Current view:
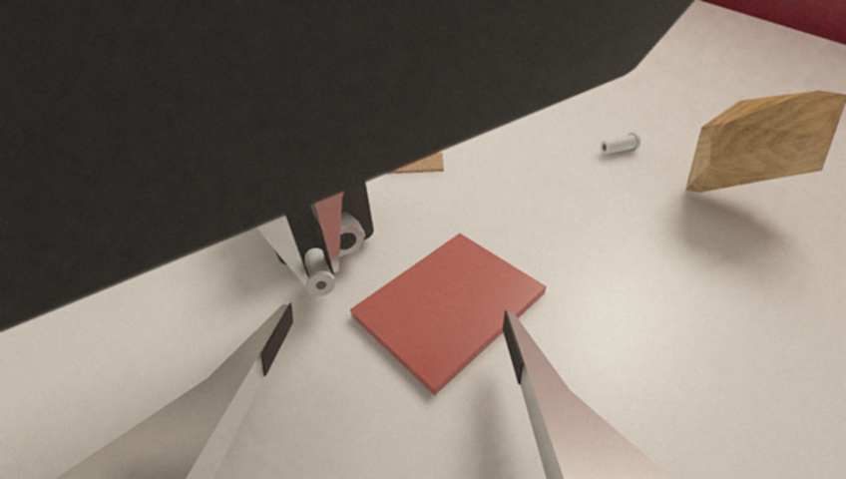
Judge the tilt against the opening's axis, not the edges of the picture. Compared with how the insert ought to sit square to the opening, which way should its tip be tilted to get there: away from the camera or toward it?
Toward it

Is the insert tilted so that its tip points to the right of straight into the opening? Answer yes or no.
yes

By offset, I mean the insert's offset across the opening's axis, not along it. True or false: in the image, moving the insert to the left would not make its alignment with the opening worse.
False

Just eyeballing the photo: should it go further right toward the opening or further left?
It should go further right.
